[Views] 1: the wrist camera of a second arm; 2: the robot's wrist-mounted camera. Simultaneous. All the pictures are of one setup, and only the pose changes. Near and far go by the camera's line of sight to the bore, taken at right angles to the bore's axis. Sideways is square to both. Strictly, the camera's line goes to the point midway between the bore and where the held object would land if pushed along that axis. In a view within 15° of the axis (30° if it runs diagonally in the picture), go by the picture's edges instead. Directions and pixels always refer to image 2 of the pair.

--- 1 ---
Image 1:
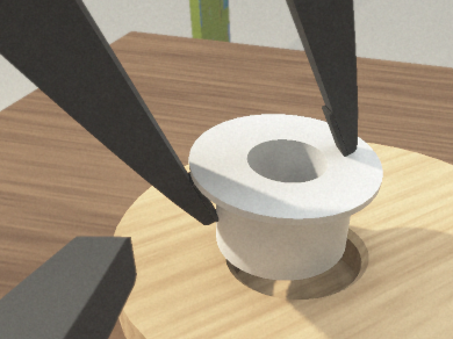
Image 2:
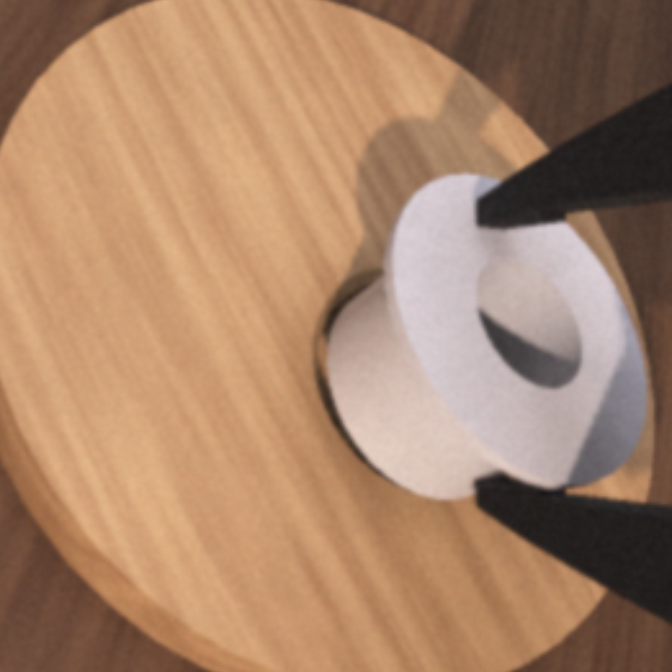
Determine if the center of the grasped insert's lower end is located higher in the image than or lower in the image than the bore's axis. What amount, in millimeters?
lower, 1.9 mm
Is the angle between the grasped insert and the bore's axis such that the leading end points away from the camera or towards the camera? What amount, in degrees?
towards, 5°
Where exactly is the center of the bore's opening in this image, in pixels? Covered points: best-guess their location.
(421, 378)
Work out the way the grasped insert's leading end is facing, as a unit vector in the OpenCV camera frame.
[-0.60, 0.41, 0.69]

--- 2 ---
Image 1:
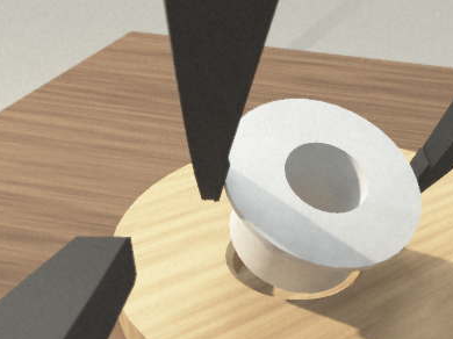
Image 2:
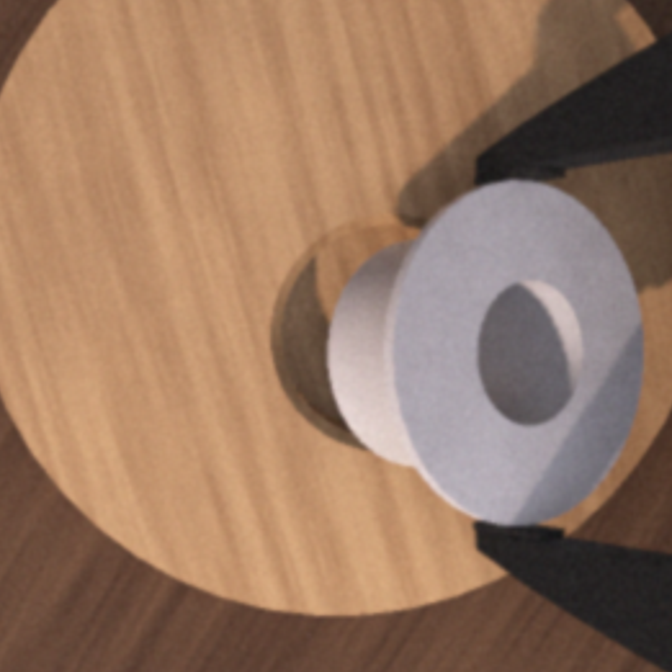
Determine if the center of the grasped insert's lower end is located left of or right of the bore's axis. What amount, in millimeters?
right, 3.6 mm
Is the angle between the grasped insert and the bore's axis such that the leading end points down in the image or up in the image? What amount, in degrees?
down, 7°
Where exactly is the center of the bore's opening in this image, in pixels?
(390, 334)
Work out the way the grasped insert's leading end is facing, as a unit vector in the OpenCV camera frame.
[-0.60, -0.01, 0.80]

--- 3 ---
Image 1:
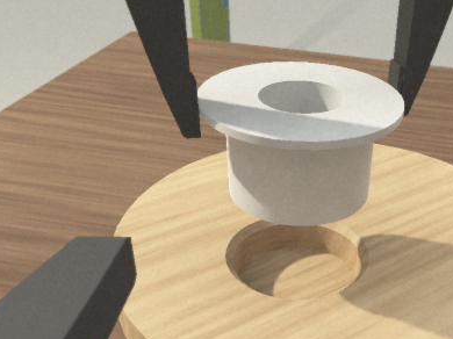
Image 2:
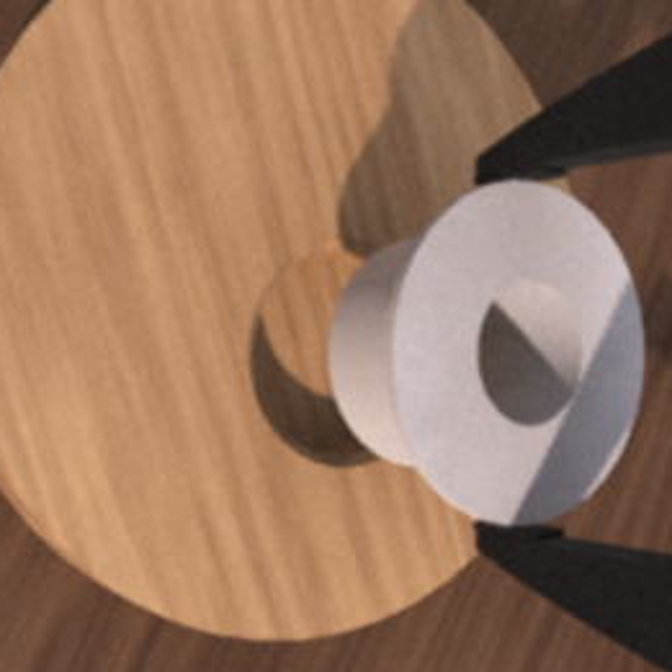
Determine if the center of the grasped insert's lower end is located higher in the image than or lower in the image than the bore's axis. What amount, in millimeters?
0.0 mm
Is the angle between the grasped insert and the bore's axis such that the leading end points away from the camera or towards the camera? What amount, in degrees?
0°
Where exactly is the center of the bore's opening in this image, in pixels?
(349, 353)
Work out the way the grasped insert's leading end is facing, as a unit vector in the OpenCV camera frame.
[-0.60, -0.01, 0.80]

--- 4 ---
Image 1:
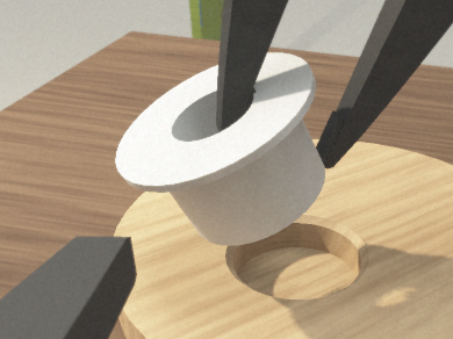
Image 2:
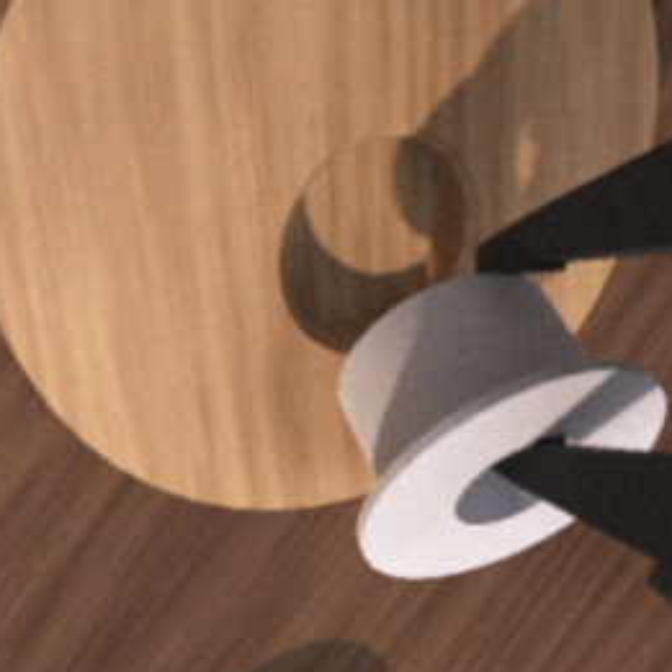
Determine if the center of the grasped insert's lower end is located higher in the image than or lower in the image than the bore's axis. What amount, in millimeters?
lower, 10.2 mm
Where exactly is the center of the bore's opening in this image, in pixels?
(385, 244)
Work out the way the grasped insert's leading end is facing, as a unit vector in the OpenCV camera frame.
[-0.40, -0.74, 0.54]

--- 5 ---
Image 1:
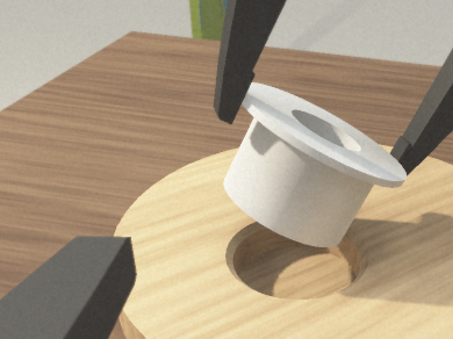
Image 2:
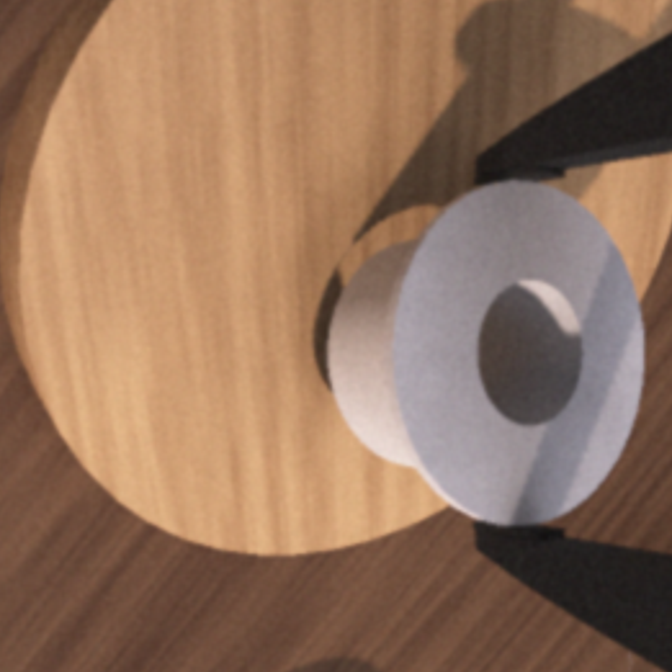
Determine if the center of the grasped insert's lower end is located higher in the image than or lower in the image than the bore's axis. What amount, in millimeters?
lower, 5.0 mm
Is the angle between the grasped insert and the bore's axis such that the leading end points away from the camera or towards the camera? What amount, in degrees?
away, 15°
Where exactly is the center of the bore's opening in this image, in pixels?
(417, 309)
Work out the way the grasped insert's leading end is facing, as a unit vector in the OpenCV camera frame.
[-0.60, -0.01, 0.80]

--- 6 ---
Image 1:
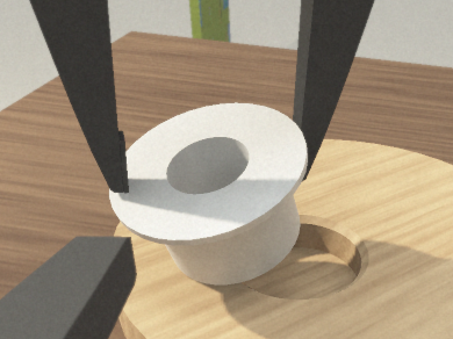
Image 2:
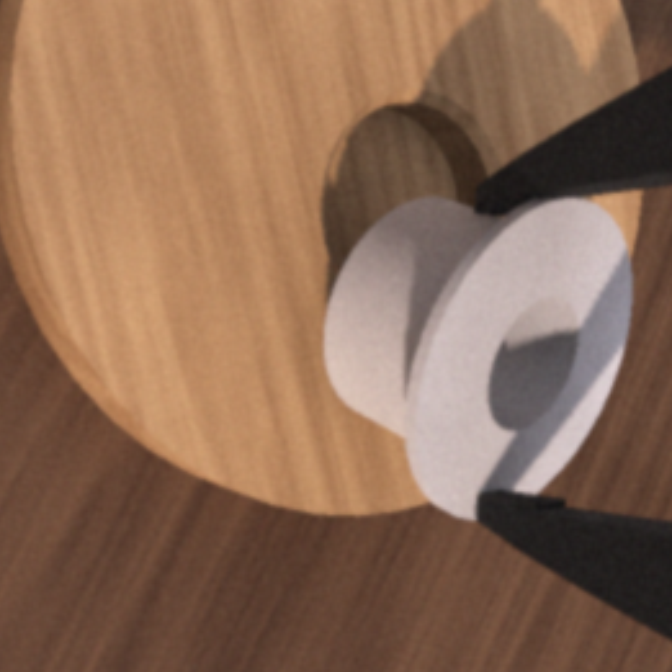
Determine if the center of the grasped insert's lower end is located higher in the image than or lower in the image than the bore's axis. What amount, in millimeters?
lower, 16.4 mm
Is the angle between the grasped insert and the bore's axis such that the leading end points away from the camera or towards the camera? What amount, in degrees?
towards, 8°
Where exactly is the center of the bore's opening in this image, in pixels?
(421, 210)
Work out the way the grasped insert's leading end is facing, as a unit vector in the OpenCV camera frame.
[-0.71, -0.35, 0.61]
